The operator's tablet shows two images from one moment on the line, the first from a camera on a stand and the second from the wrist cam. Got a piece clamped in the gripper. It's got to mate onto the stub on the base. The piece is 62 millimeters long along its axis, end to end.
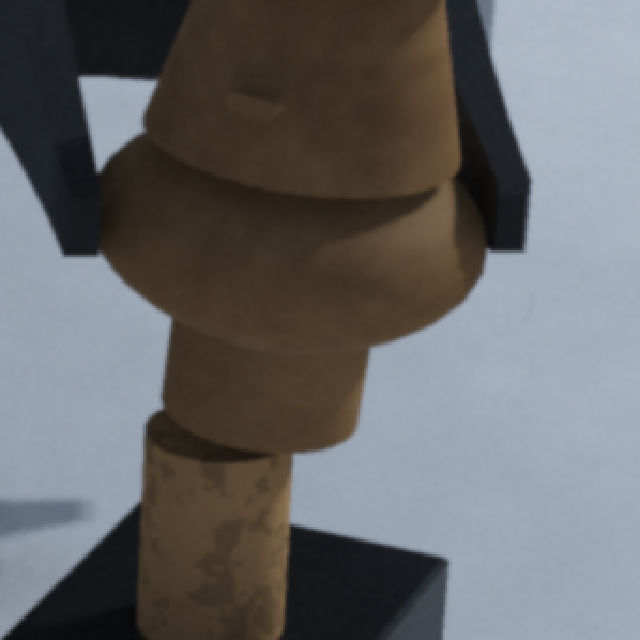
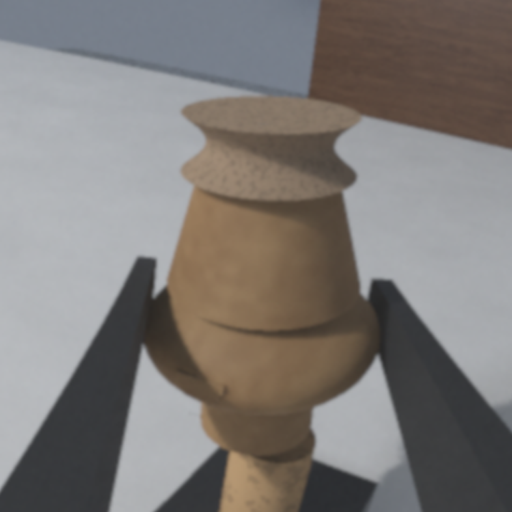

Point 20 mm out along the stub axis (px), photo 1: [227, 262]
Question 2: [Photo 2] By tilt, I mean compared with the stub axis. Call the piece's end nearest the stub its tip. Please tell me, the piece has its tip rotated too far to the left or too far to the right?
Too far to the right.
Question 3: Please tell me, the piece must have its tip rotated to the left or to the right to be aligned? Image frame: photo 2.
To the left.
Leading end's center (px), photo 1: [258, 411]
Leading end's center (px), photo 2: [256, 420]
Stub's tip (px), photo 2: [275, 435]
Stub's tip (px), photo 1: [219, 430]
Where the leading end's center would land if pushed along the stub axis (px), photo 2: [254, 430]
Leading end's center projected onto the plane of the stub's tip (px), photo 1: [257, 434]
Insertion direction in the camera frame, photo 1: [-0.02, 0.88, 0.48]
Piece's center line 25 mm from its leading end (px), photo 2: [262, 313]
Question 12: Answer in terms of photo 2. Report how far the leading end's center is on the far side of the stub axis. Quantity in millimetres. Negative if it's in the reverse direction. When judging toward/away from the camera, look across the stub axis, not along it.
0
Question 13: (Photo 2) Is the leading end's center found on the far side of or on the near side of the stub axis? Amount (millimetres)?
0 mm
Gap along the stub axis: 3 mm
